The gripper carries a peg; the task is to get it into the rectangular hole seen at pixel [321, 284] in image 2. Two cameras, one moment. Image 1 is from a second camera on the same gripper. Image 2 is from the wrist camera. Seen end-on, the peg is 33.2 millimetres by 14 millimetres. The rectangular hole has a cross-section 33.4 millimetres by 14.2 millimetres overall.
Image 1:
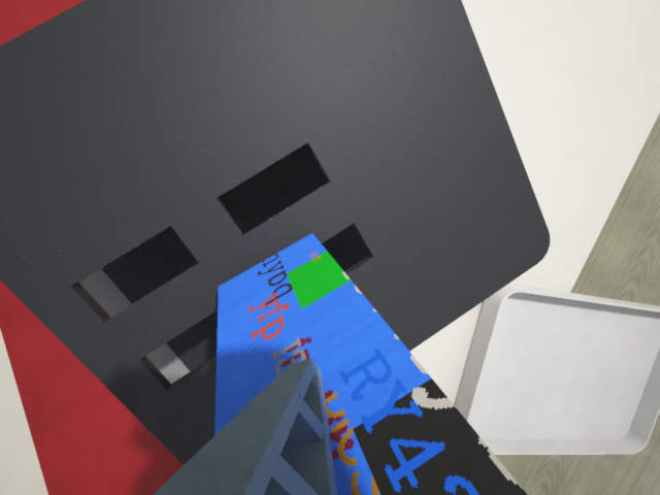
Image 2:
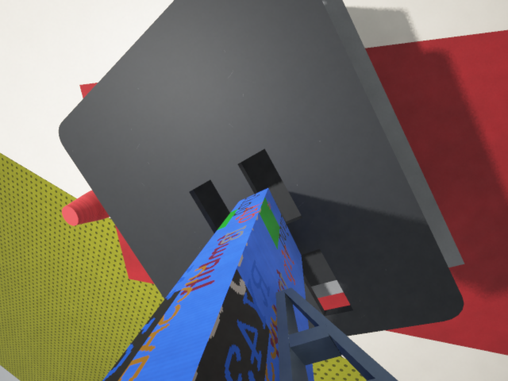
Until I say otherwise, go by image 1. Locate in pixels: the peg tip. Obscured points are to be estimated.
[276, 274]

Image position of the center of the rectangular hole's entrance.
[198, 347]

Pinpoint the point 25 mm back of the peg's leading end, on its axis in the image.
[291, 316]

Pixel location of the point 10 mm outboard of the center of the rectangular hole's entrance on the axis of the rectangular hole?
[191, 363]

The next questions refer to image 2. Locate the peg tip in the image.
[270, 227]

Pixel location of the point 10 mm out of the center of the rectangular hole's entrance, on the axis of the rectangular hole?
[320, 299]

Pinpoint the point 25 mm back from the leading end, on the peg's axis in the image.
[265, 254]

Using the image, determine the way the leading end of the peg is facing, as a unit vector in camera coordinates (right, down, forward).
[0.14, -0.22, 0.97]

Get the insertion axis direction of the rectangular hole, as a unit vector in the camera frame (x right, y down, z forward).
[0.31, -0.31, 0.90]

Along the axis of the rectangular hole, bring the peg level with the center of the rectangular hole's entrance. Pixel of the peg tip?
[272, 224]

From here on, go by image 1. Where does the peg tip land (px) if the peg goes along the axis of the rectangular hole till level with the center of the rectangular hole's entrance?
[276, 272]

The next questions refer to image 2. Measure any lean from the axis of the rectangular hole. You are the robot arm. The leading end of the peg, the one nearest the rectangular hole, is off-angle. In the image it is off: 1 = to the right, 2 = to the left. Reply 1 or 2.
2

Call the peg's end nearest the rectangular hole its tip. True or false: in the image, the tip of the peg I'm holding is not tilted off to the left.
False

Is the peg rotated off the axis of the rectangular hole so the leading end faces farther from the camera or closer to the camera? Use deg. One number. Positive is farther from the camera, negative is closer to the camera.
8

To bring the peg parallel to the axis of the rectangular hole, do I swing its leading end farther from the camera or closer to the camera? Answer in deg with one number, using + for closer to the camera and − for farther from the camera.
8

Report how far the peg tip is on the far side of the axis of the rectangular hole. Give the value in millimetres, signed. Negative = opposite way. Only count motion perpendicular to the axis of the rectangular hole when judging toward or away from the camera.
-22

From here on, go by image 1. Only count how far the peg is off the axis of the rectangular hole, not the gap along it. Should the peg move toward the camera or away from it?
away

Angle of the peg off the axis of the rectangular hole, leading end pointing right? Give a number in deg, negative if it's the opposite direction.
-8
